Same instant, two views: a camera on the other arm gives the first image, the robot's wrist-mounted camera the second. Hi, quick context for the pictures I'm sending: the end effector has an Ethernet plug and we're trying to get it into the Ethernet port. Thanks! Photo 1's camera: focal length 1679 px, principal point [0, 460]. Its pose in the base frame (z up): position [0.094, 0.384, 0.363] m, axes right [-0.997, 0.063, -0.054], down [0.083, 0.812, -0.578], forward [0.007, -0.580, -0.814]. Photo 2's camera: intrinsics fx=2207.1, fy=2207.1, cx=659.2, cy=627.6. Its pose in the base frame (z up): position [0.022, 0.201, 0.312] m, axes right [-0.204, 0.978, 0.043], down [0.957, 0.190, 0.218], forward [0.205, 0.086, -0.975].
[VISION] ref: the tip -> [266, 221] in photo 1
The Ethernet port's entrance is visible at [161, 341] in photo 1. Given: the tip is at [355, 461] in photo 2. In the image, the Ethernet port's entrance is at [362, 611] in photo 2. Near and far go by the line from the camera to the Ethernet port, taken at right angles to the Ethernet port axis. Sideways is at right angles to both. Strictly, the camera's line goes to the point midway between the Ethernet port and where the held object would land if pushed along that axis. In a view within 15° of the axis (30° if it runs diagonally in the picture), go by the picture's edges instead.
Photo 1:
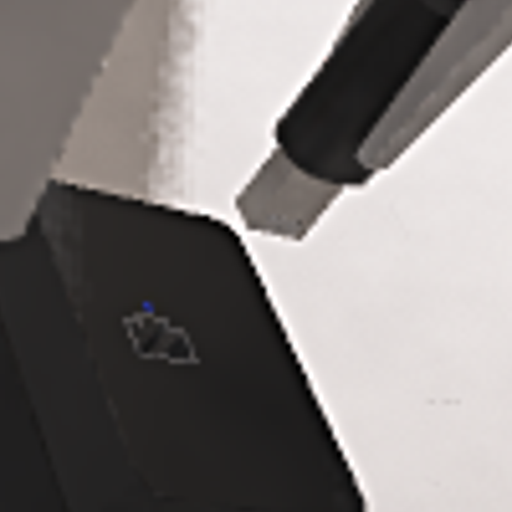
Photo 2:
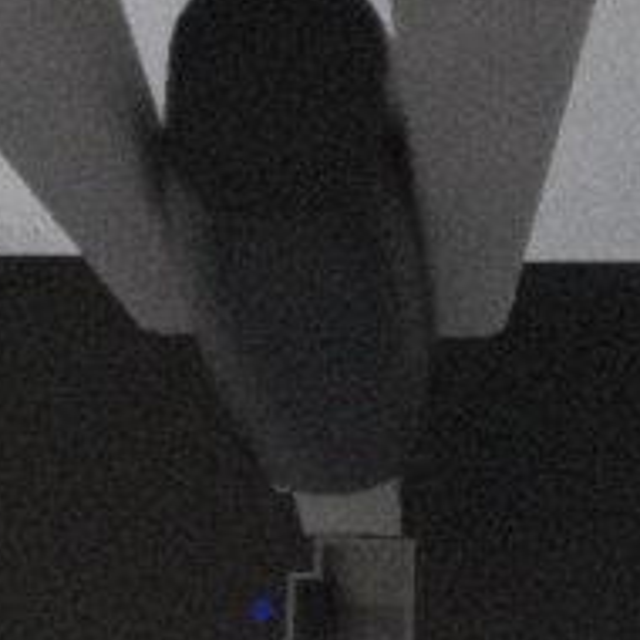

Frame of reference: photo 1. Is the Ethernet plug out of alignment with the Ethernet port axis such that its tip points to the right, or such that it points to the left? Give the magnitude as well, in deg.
0°

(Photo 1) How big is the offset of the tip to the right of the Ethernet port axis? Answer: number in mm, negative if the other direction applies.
1.3

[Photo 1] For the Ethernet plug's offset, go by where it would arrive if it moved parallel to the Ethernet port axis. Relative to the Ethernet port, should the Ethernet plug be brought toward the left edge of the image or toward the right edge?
It should be brought toward the left edge.

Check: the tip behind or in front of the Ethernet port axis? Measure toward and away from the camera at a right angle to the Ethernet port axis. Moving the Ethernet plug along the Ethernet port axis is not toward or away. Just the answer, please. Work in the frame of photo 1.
in front

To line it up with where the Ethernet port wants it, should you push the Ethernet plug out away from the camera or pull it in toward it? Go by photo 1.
Push out

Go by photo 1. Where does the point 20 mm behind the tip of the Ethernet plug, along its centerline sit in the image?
[337, 134]

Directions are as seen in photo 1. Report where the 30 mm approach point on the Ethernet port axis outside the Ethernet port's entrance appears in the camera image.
[254, 225]

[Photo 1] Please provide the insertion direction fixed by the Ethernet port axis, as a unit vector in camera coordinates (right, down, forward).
[-0.47, 0.61, 0.64]

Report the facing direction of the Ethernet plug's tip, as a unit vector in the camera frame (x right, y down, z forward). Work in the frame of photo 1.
[-0.47, 0.61, 0.64]

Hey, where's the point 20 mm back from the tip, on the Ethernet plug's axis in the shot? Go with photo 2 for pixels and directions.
[327, 333]

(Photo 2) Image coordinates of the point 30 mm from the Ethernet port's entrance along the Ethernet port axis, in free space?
[329, 473]

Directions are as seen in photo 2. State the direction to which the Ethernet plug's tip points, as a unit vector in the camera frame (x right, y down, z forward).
[-0.04, 0.33, 0.94]

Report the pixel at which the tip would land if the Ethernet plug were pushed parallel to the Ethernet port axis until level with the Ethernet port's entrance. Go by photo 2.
[388, 615]

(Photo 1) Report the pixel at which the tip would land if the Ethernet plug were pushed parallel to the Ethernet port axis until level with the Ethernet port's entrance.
[163, 350]

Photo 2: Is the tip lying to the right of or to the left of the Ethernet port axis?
right

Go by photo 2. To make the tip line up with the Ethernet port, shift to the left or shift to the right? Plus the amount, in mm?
2.0 mm left
